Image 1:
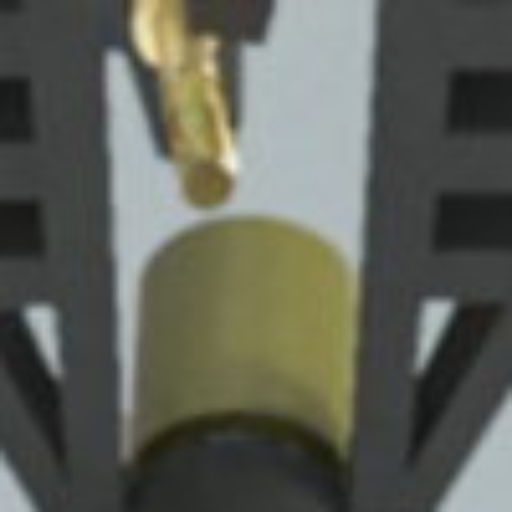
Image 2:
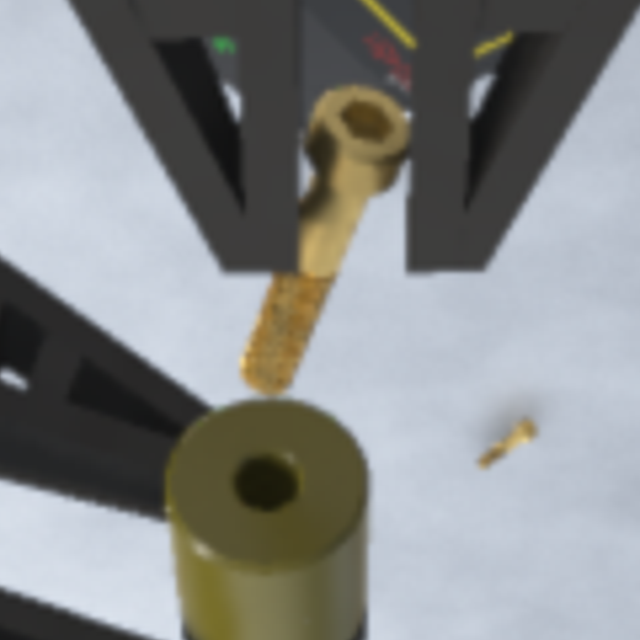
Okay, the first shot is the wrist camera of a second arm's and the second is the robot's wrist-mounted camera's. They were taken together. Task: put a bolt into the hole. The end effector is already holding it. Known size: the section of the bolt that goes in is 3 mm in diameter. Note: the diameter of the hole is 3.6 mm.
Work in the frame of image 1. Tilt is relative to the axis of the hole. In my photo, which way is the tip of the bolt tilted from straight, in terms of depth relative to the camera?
Toward the camera

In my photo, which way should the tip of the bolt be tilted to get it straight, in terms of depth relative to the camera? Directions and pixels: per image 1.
Away from the camera

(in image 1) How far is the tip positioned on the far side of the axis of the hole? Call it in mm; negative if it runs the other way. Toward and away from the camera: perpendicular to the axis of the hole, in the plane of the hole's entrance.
-0.4

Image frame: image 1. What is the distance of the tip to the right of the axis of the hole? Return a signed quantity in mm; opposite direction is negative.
-2.3

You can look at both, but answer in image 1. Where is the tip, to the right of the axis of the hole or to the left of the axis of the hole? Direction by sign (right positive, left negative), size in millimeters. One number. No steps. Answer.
-2.3

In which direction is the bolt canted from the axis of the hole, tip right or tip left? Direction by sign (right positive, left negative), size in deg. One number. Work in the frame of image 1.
8.3
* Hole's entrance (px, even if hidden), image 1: (247, 292)
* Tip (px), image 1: (208, 185)
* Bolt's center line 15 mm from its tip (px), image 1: (177, 24)
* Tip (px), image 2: (265, 374)
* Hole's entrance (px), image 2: (267, 480)
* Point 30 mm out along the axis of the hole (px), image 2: (246, 59)
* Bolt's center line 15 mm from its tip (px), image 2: (353, 154)
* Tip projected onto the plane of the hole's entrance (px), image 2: (268, 443)
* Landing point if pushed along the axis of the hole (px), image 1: (203, 284)

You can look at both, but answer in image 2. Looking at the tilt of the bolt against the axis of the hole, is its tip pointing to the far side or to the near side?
Near side

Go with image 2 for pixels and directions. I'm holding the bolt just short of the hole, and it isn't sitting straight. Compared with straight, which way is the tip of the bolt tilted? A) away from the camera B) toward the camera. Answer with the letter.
B
